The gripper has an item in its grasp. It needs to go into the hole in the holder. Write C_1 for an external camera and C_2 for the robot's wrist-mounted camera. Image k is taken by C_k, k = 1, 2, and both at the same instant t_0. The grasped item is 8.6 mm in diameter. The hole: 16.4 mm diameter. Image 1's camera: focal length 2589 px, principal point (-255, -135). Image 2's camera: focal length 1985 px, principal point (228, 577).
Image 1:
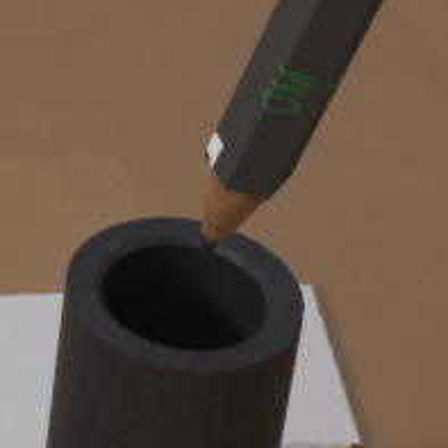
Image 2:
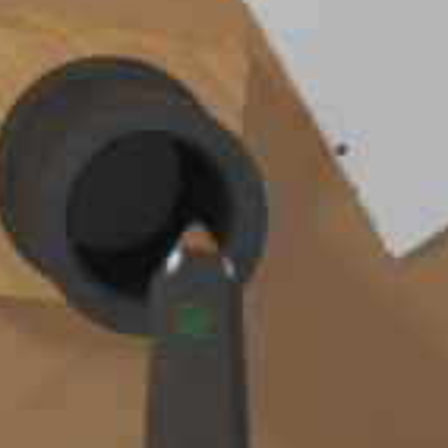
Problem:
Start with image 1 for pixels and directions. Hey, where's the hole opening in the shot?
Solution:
(184, 291)
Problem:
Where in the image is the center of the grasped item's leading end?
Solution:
(203, 252)
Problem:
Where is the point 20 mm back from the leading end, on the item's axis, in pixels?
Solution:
(264, 131)
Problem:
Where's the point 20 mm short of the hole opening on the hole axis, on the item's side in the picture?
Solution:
(208, 129)
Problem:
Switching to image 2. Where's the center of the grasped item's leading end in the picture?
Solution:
(196, 223)
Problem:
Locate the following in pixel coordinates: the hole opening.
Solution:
(152, 220)
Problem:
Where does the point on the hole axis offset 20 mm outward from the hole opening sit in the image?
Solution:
(184, 251)
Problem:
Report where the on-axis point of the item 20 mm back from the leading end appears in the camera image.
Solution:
(196, 310)
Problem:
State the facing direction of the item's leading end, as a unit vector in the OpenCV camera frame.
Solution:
[-0.02, -0.54, 0.84]
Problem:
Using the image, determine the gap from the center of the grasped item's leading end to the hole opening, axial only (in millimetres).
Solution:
2.2 mm
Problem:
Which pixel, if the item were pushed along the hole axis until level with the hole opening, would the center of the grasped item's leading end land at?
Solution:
(192, 220)
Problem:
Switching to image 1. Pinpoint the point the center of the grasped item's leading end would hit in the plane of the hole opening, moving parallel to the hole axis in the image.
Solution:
(201, 269)
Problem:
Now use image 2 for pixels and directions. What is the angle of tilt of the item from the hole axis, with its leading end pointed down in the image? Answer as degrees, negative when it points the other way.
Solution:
-15
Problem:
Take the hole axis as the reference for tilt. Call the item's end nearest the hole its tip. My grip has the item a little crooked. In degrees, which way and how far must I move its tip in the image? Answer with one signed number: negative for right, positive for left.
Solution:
9°
